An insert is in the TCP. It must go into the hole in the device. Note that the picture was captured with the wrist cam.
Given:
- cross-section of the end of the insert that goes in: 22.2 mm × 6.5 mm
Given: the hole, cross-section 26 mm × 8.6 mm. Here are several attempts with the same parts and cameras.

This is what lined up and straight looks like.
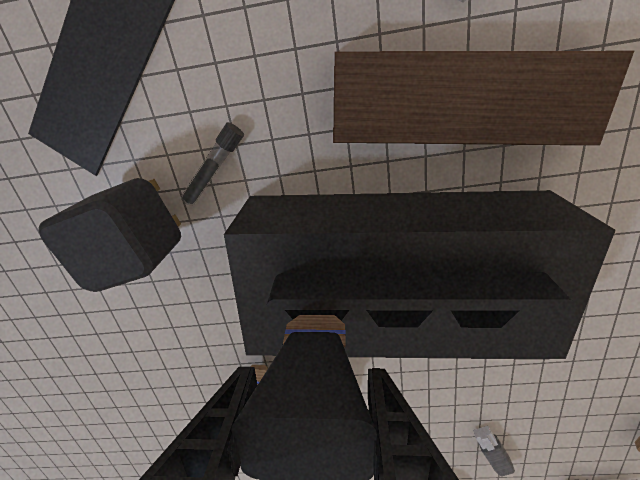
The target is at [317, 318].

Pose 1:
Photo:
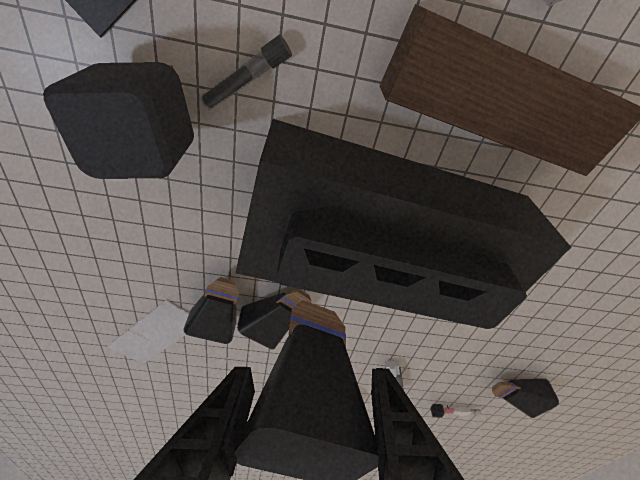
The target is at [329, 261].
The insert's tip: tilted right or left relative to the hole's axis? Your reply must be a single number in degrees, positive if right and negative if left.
2
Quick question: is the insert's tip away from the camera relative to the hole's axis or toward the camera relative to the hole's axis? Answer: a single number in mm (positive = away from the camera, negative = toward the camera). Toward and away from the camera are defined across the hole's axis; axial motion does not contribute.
2
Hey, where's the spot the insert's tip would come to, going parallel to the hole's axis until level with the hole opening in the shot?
[317, 265]

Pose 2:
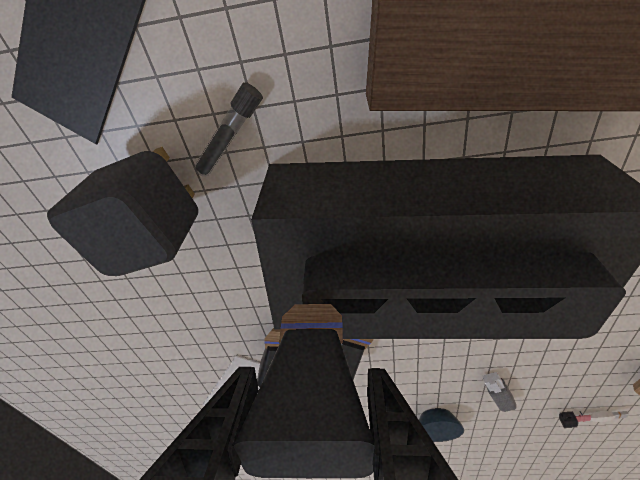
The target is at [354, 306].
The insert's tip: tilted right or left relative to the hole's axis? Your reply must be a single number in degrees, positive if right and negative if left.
-1
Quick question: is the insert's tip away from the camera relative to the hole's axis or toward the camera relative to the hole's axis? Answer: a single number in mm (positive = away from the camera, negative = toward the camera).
1
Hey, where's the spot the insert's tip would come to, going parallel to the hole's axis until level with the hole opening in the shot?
[313, 306]

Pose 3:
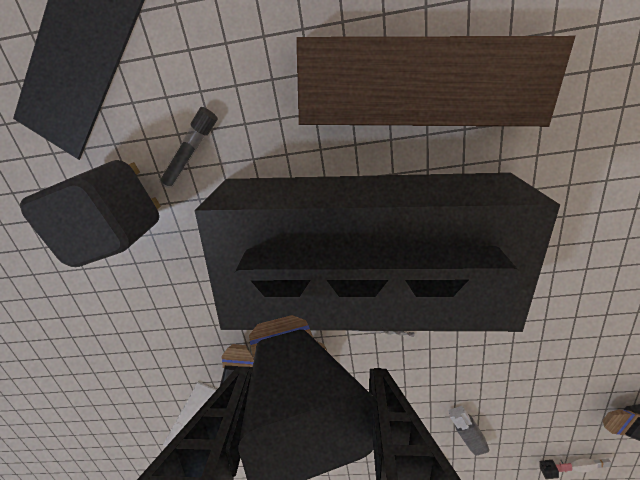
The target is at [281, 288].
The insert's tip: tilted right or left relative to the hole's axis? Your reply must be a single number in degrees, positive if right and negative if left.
-19
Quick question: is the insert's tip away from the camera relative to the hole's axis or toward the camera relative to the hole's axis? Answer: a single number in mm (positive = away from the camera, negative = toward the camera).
7
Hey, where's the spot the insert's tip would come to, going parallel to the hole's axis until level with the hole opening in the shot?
[281, 301]
